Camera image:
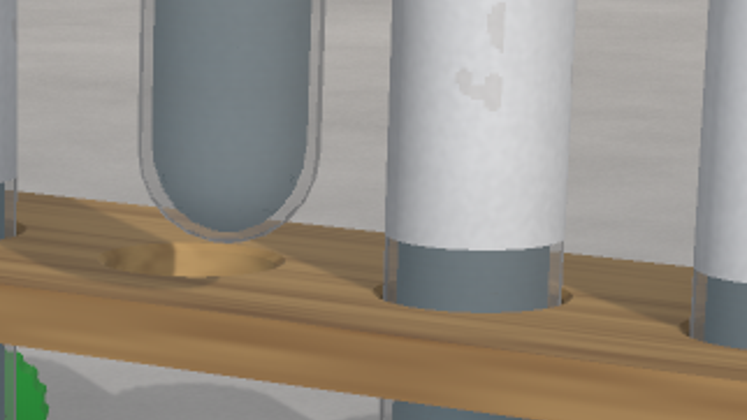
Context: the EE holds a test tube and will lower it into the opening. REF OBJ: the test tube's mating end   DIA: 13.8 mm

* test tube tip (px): [226, 240]
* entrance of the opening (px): [191, 259]
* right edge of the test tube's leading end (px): [244, 240]
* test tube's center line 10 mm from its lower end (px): [230, 108]
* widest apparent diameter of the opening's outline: 174 px
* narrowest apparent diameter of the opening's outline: 31 px
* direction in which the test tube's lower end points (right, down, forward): [-0.01, 0.96, 0.27]
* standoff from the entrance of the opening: 5.2 mm
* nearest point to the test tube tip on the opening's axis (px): [192, 196]
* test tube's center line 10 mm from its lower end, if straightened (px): [229, 108]
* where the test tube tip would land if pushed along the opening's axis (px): [225, 307]

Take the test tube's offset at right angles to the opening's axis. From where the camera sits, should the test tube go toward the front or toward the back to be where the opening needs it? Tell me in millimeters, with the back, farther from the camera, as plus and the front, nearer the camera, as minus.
+20.2 mm

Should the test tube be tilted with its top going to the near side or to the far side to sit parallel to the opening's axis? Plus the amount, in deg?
near side, 1°
